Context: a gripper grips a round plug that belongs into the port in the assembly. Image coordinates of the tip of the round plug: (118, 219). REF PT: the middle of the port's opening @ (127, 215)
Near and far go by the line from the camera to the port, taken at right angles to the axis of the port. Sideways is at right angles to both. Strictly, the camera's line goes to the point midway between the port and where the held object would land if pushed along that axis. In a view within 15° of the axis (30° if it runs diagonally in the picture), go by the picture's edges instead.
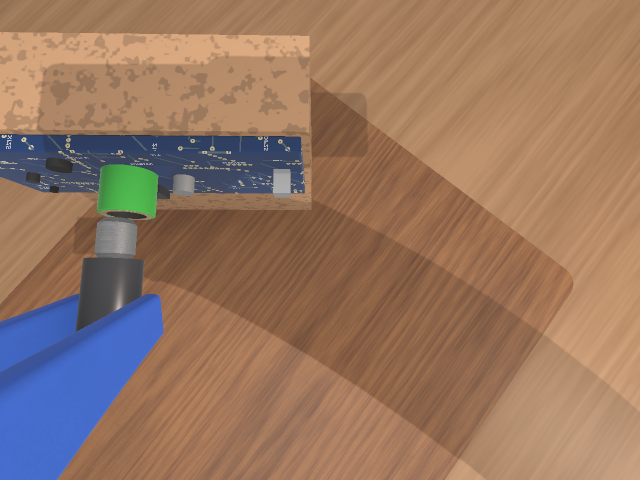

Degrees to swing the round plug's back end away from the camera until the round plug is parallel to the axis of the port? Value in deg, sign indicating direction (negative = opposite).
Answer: 0
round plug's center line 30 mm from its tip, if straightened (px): (110, 307)
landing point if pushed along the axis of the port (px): (118, 215)
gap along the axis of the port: 1.4 mm
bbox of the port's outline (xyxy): [106, 211, 147, 218]
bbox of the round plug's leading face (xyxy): [104, 216, 131, 221]

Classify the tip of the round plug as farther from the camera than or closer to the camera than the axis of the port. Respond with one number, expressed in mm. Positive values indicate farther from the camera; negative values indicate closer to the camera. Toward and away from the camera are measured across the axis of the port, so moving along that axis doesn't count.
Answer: 1.9
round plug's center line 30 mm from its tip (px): (110, 307)
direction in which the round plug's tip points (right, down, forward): [0.00, -0.99, 0.14]
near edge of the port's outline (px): (127, 211)
